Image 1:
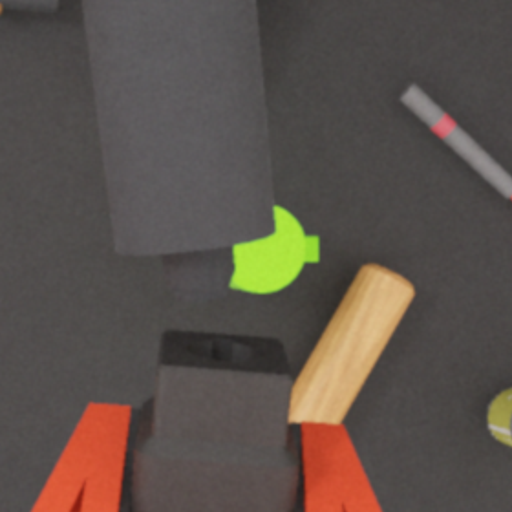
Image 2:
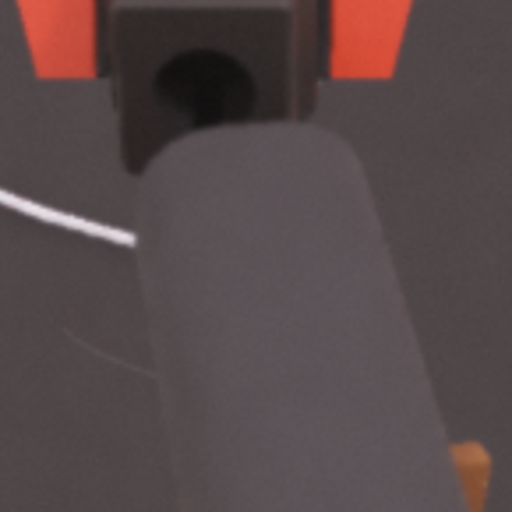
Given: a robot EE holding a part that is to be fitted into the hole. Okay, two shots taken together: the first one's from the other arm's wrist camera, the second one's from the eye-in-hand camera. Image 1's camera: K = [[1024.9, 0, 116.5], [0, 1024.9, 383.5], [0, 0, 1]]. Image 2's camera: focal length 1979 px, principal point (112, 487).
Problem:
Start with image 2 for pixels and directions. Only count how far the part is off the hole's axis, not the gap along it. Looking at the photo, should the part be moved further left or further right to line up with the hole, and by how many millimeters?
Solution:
Further left, 2.8 mm
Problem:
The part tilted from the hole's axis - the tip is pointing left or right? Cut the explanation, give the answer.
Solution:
left
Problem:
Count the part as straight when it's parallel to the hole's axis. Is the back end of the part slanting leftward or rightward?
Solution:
It slants rightward.
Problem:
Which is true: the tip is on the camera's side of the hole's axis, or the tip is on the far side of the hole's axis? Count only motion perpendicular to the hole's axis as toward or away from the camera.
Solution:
far side
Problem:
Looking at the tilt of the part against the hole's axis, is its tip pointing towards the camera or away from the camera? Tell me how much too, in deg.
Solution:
away, 2°
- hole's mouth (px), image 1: (223, 350)
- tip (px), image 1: (202, 296)
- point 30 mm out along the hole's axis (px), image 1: (253, 40)
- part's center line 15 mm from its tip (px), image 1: (186, 149)
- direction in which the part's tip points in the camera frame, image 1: [0.13, 0.95, 0.28]
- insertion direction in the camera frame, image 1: [-0.06, 0.96, 0.29]
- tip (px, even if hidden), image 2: (236, 164)
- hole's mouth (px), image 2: (203, 93)
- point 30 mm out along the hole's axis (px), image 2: (172, 371)
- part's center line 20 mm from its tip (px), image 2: (279, 345)
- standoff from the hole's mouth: 4.8 mm
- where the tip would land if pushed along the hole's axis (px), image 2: (239, 124)
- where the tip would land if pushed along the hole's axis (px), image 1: (198, 342)
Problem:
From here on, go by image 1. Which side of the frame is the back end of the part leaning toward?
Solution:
Left
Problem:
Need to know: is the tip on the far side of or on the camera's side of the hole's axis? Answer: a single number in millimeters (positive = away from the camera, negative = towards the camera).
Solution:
2.7
